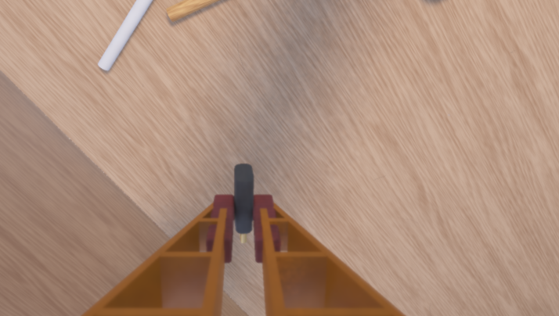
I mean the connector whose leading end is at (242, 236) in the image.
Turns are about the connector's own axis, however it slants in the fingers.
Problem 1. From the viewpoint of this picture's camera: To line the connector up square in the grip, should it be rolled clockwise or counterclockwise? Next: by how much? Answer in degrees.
clockwise, 6°

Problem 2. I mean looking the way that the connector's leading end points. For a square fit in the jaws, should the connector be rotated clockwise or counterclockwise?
clockwise
